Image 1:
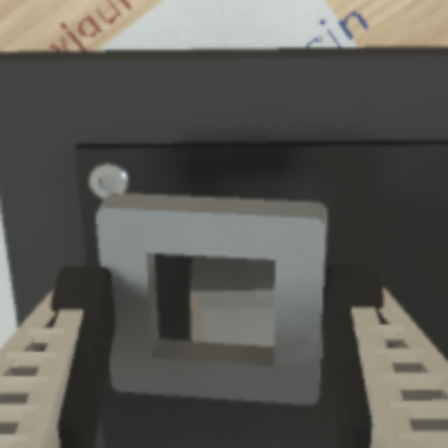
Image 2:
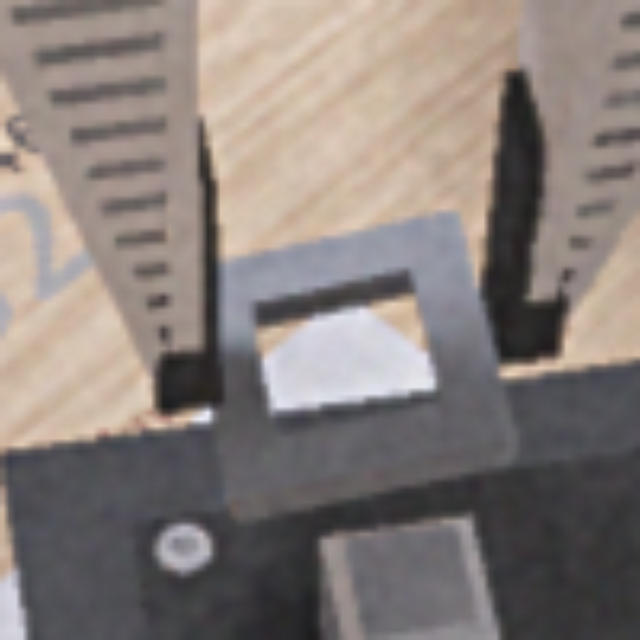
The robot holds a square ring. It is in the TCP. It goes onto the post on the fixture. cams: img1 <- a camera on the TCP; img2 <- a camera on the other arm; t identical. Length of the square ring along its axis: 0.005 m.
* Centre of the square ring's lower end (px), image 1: [216, 292]
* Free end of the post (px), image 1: [243, 340]
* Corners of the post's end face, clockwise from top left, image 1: [202, 308], [282, 307], [281, 372], [204, 372]
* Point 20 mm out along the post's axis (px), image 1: [244, 420]
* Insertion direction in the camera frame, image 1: [0.01, -0.52, 0.86]
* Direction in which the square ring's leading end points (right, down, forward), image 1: [0.13, -0.51, 0.85]
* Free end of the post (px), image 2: [411, 580]
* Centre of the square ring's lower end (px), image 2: [349, 378]
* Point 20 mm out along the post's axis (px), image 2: [420, 473]
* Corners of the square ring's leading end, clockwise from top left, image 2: [188, 297], [460, 236], [518, 463], [234, 526]
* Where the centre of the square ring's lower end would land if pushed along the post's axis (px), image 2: [346, 451]
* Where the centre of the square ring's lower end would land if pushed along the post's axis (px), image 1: [217, 246]
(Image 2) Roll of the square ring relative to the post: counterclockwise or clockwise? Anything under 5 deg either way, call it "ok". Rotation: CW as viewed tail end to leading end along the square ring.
ok
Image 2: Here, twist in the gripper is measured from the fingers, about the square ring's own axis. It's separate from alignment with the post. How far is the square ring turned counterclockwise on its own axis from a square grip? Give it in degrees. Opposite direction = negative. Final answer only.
0
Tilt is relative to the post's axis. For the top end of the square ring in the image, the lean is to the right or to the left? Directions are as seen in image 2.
left
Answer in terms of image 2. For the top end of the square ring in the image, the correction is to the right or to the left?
right
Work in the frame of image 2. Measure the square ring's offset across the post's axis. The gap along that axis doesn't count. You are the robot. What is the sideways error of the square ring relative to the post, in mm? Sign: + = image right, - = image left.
-8.0 mm
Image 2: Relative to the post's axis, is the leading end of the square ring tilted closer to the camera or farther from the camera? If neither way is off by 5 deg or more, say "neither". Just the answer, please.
neither
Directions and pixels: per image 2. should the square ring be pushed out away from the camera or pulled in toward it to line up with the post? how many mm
pulled in toward the camera, 16.3 mm
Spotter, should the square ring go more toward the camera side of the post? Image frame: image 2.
Yes
